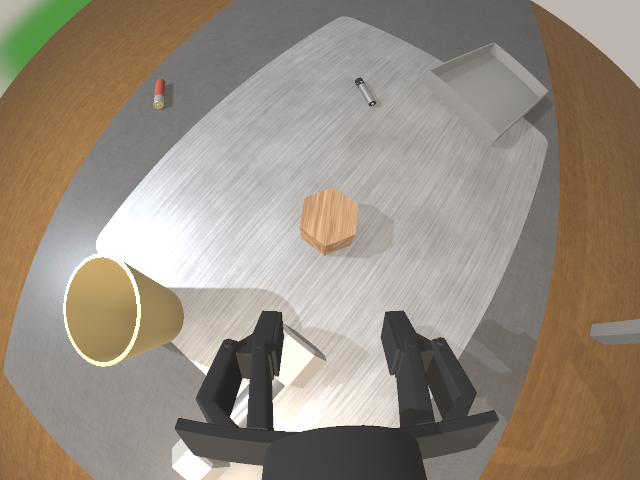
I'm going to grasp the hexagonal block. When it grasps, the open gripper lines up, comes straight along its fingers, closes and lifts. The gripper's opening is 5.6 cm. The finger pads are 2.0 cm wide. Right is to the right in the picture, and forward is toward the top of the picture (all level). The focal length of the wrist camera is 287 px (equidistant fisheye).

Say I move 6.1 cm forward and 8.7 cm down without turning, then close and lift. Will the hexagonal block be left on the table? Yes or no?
Yes

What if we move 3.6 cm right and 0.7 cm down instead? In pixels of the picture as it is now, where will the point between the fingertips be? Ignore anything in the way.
(393, 323)

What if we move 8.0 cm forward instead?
(332, 192)

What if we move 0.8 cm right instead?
(348, 325)

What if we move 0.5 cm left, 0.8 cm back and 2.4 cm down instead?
(322, 337)
